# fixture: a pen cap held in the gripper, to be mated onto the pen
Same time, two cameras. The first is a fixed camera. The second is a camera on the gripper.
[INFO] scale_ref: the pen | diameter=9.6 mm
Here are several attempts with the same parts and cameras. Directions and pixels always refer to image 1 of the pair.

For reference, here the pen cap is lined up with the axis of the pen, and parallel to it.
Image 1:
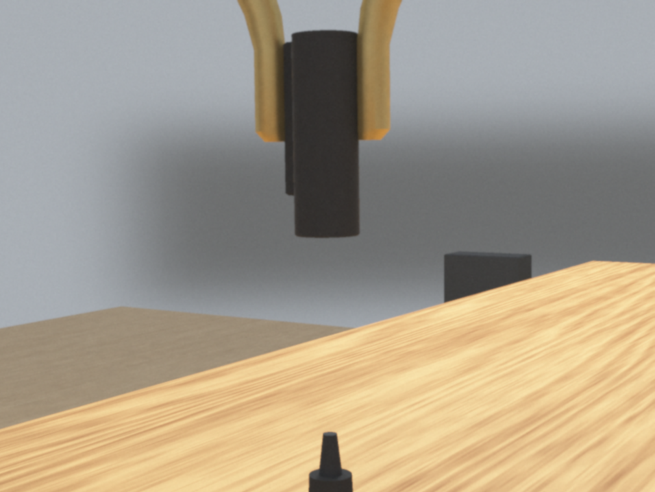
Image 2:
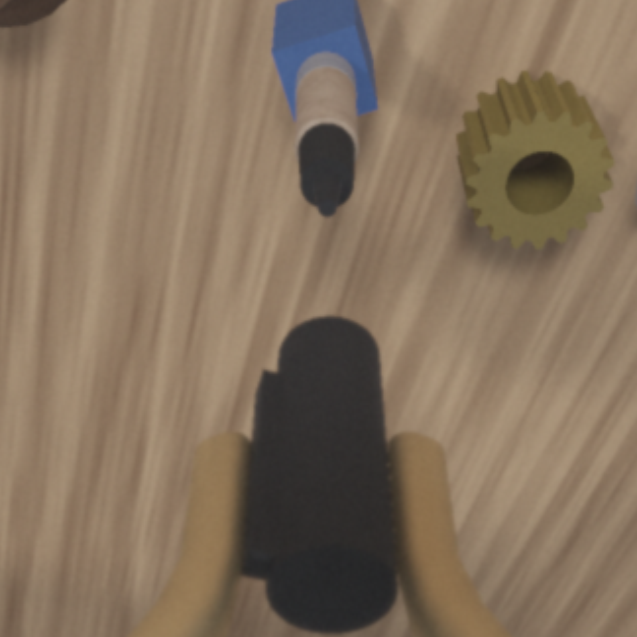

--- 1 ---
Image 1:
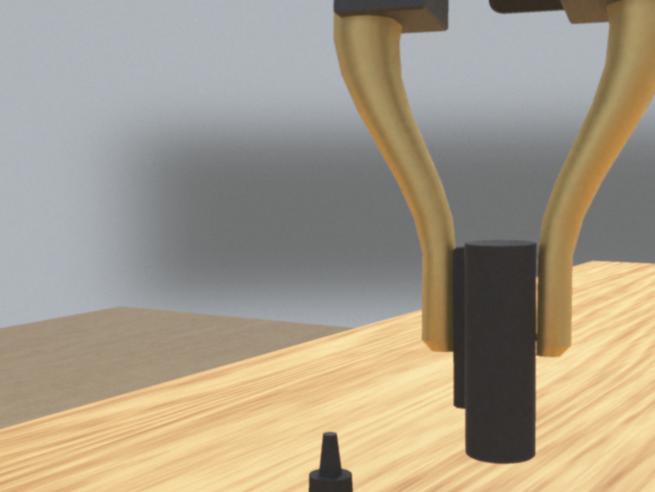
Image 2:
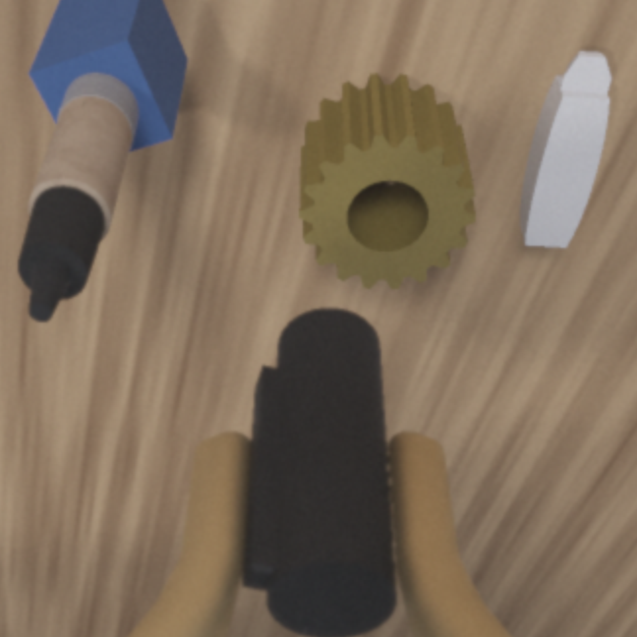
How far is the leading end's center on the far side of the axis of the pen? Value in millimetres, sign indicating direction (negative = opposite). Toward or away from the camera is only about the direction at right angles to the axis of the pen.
-13.4
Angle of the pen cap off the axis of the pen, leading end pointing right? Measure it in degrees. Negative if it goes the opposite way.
0
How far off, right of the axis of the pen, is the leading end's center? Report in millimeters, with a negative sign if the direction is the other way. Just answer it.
32.3
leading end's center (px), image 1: (500,454)
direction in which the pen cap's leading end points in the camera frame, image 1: [0.01, 1.00, 0.09]

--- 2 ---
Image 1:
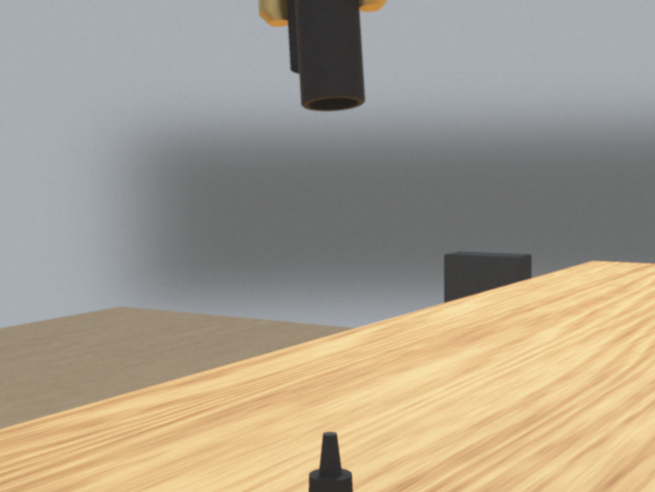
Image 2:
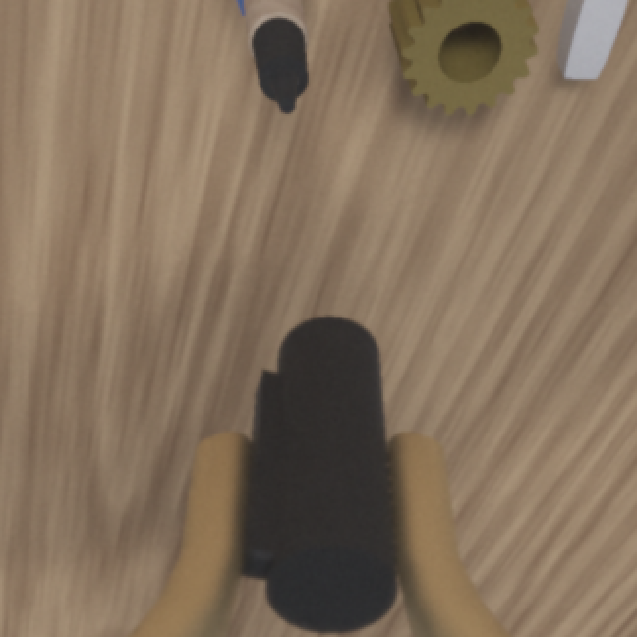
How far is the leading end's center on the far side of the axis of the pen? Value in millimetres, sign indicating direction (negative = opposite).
4.5
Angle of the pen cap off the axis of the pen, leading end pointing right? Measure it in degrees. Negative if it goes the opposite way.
3
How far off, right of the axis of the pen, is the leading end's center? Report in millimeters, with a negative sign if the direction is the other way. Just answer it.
1.5
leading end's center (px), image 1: (333,104)
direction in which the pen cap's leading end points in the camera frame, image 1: [0.06, 0.99, -0.10]

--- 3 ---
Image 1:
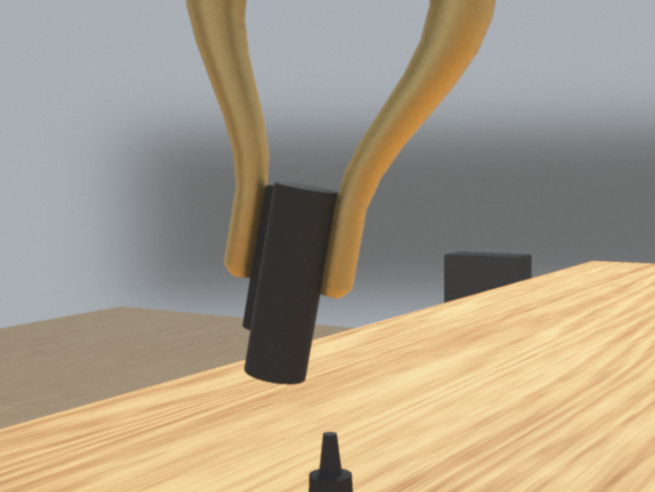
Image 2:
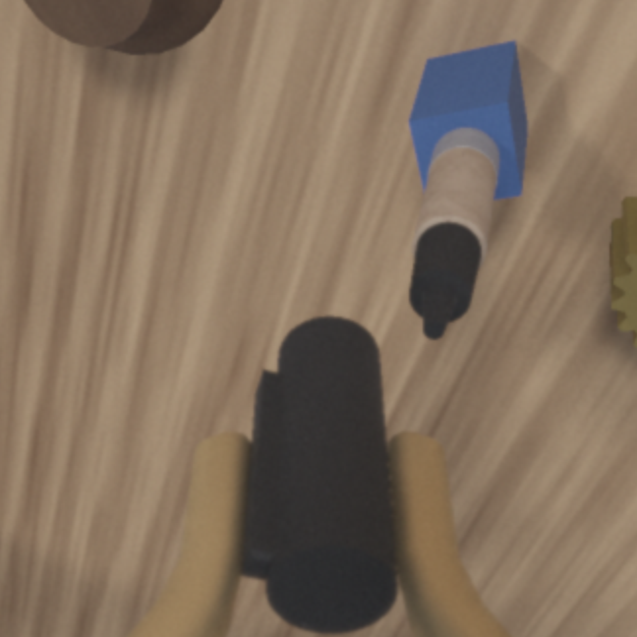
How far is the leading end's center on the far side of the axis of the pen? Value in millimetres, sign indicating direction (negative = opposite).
5.3
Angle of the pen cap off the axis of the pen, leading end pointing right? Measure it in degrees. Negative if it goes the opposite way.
-10
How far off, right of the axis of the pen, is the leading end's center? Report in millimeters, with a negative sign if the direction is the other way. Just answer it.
-10.9
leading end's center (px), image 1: (274,375)
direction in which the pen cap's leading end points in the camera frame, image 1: [-0.17, 0.98, 0.13]
